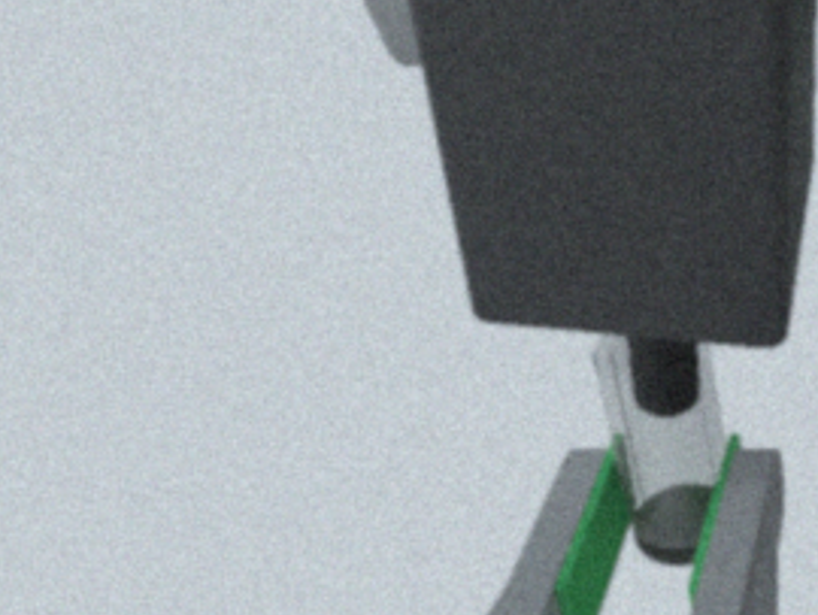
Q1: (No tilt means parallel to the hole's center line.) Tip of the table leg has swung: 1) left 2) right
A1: 1

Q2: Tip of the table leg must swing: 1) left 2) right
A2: 2

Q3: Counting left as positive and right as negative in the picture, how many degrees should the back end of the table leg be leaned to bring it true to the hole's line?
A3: 4°

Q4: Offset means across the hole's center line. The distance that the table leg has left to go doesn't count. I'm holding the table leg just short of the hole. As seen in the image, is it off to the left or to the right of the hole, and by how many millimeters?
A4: To the right, 0.6 mm

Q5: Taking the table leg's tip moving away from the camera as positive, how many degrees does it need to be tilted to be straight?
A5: -11°

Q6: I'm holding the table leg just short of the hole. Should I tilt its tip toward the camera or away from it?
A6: Toward the camera.

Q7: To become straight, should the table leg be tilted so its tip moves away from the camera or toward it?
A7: It should be tilted so its tip moves toward the camera.

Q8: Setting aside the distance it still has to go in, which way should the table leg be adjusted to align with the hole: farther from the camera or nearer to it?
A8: Farther

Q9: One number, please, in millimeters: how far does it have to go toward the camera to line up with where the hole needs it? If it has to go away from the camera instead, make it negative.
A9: -8.0 mm
